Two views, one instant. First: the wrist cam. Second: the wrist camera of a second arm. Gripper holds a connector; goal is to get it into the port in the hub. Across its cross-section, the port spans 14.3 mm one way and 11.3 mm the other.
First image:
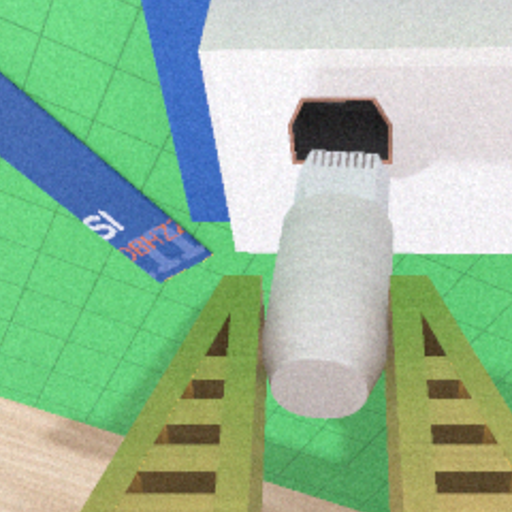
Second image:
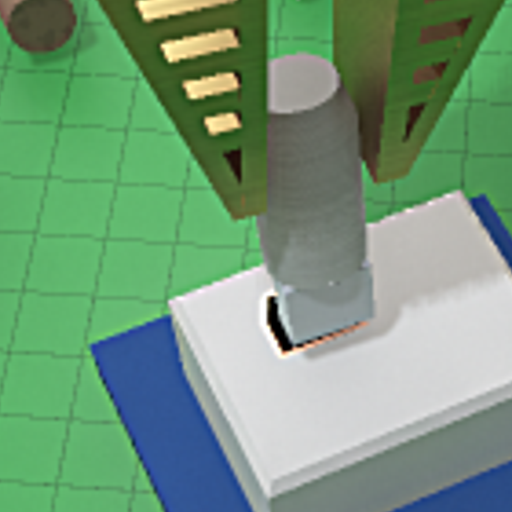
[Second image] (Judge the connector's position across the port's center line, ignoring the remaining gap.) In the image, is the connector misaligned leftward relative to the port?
No
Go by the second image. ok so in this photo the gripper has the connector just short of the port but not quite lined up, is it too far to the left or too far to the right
too far to the right
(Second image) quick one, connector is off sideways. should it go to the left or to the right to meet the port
to the left
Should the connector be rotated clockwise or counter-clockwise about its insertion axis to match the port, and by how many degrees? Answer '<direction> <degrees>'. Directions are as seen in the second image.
counter-clockwise 4
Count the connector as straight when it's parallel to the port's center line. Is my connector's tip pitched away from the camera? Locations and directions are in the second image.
No.
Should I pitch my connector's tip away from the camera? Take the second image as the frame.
Yes.
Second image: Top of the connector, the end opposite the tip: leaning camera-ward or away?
Away
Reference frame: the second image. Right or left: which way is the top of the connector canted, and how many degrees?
Left, 2 degrees
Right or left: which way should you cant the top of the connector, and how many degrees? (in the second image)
Right, 2 degrees
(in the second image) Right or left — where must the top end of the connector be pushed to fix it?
It must be pushed to the right.
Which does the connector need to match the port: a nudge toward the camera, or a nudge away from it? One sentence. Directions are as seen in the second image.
It needs a nudge away from the camera.
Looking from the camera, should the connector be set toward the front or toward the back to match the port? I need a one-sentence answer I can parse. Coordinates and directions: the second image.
It should be set toward the back.
